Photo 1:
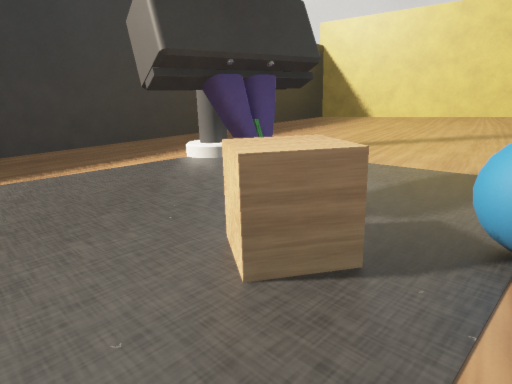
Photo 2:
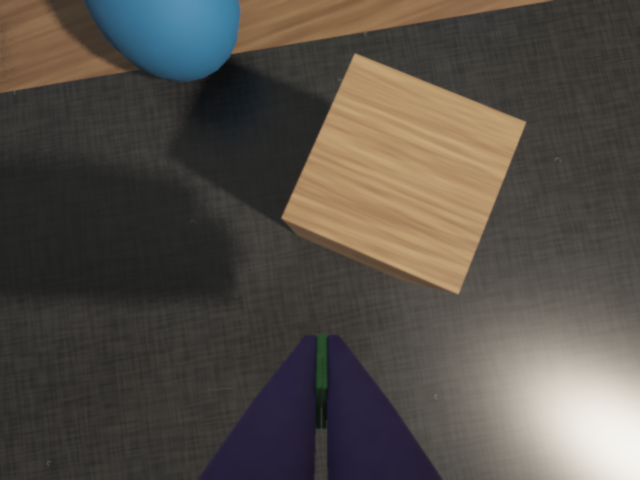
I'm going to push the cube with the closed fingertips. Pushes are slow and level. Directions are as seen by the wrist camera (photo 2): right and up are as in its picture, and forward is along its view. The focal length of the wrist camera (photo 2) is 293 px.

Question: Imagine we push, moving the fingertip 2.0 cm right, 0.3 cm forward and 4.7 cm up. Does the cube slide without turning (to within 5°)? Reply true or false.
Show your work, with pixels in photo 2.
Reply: The push goes from (322, 351) to (373, 223).
In photo 2, it goes mostly up.
The center of mass is at (385, 192). Projected to the push's height, it's at (393, 182).
The push's line passes through the center of mass.
Pushing up, through the center of mass, slides it with almost no turn.
Answer: true

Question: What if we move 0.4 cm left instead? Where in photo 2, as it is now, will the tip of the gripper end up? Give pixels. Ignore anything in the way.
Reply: (311, 351)

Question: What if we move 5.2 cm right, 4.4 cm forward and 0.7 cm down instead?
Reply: (422, 332)
